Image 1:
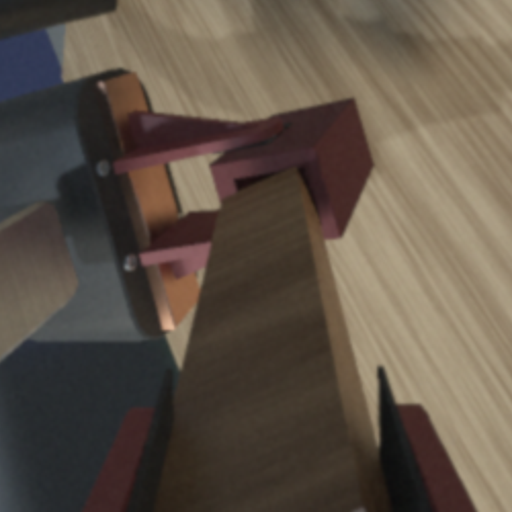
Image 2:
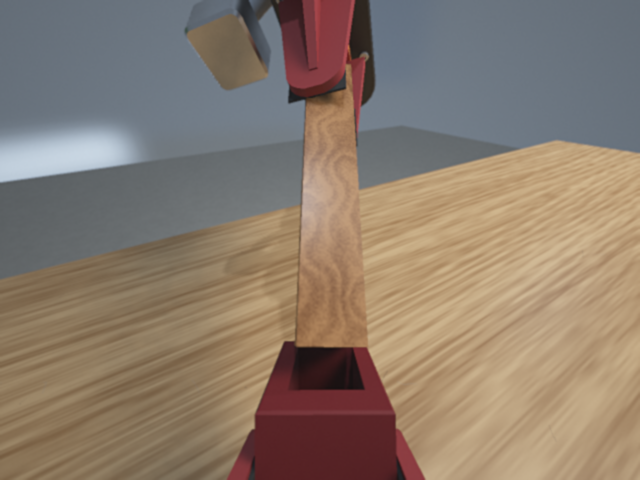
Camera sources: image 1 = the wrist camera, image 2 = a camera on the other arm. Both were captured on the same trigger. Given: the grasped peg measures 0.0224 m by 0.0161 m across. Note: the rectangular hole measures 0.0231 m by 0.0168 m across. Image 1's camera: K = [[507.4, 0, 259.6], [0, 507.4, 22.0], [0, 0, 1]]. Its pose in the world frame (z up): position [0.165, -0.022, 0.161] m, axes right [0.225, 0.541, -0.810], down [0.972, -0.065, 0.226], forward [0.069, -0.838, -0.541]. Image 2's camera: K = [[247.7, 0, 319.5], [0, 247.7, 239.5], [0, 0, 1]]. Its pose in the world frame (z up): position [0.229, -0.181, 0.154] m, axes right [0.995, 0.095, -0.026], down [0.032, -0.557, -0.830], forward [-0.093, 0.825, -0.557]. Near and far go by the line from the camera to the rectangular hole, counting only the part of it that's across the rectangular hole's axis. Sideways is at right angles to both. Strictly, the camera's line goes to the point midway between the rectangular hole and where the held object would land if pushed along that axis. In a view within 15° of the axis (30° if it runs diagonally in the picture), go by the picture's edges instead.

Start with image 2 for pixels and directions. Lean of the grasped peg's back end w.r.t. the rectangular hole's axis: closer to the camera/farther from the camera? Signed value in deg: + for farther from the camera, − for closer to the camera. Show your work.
If it were straight, the grasped peg would be seen about 68° from end-on
It's seen about 89° from end-on
Its back end leans 89 - 68 = 21° farther from the camera, so its leading end points closer to the camera
Answer: 21
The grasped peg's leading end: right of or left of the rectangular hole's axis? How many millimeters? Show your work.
Leading end at (326, 346), rectangular hole at (325, 364)
Gap along the axis ≈ 4.7 mm
Pushed straight in, it lands at (326, 364)
Its miss has a component of 0.6 px right
Scale that way ≈ 3.8 px/mm
Offset = 0.6 / 3.8 = 0.2 mm
Answer: right, 0.2 mm
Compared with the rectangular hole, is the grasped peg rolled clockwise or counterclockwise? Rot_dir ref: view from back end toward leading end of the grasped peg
counterclockwise
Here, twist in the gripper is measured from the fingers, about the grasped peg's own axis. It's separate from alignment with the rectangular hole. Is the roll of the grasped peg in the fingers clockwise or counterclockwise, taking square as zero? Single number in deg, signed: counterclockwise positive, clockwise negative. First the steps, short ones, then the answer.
Across its leading end, its midline runs from (295, 345) to (356, 346)
Square in the fingers, that would run from (297, 345) to (356, 346)
So it's rolled about 22° counterclockwise
Answer: 22
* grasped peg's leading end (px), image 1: (270, 209)
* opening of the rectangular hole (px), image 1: (276, 201)
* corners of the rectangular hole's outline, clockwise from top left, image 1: (232, 178), (305, 166), (322, 225), (248, 233)
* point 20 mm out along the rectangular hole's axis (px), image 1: (248, 235)
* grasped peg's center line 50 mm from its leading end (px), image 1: (273, 316)
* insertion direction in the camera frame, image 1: [0.37, -0.11, 0.92]
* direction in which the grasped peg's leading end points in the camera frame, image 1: [0.01, -0.02, 1.00]
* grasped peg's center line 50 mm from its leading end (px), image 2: (325, 186)
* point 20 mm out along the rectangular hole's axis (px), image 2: (324, 287)
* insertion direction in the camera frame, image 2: [0.01, 1.00, -0.01]
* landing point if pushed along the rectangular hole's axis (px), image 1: (276, 201)
